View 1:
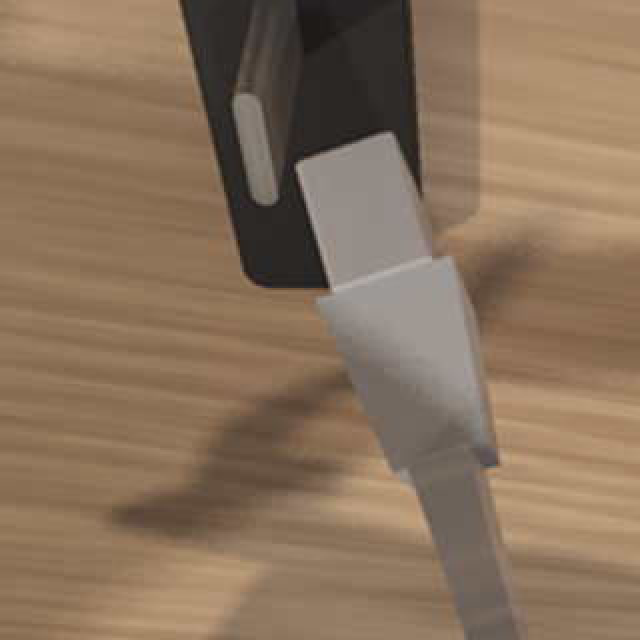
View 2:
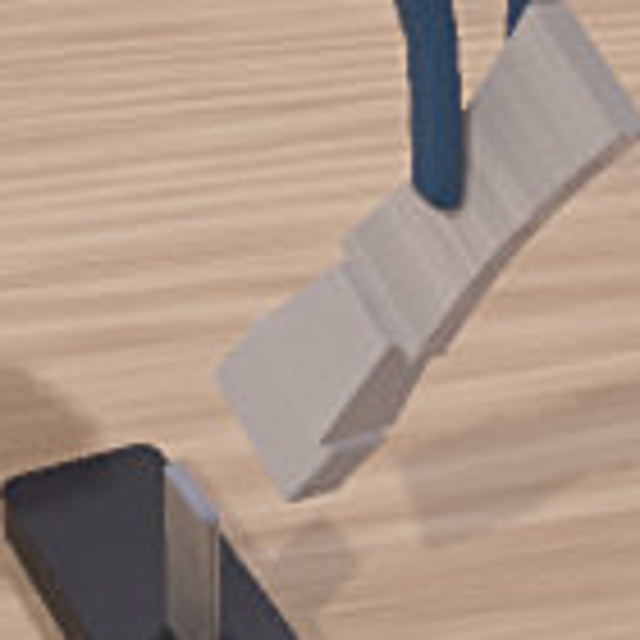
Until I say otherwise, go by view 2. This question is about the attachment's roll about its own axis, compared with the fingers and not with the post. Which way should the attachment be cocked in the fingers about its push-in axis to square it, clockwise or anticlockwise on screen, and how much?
clockwise, 6°
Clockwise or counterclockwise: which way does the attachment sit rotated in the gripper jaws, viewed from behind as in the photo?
Counterclockwise
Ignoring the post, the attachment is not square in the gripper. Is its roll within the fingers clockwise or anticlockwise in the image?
Anticlockwise
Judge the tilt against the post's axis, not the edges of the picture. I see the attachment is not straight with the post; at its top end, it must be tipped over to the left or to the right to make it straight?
It must be tipped to the left.
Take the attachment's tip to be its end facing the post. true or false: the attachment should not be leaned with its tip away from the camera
true
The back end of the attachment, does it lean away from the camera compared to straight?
No
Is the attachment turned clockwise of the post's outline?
No.
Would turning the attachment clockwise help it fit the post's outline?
Yes.
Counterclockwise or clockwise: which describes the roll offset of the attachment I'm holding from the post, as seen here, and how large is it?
Counterclockwise, 10°.
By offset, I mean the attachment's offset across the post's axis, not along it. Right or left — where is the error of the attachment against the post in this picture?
Right
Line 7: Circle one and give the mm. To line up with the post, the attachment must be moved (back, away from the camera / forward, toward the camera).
Forward, toward the camera, 5 mm
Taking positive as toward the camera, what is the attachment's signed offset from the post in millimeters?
-5 mm
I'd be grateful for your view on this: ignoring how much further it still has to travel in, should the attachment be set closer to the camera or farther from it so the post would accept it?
closer
